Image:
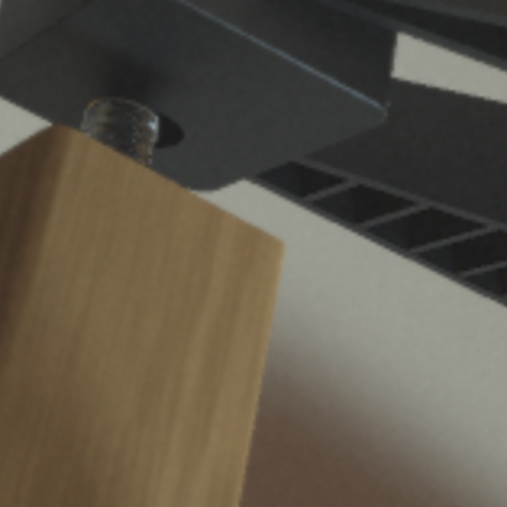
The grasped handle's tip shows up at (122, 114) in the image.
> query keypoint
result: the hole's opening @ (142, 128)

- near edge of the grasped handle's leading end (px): (126, 96)
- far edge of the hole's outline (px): (138, 146)
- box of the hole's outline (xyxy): [102, 107, 183, 148]
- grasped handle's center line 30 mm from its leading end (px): (59, 373)
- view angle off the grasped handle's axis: 59°
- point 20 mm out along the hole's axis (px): (106, 295)
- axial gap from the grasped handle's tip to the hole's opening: 1 mm
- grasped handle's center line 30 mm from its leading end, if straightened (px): (62, 379)
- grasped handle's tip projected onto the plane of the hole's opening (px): (125, 104)
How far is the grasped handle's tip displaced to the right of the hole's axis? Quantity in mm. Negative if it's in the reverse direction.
-2
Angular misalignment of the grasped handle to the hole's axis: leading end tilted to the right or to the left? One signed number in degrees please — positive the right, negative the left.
1
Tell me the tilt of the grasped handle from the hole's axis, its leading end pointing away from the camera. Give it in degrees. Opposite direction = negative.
3
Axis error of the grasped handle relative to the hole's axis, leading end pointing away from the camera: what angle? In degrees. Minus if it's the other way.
3
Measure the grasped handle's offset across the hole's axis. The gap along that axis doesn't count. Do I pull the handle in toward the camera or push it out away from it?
Push it out away from the camera, 5 mm.
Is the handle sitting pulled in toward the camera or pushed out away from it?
Pulled in toward the camera, 5 mm.
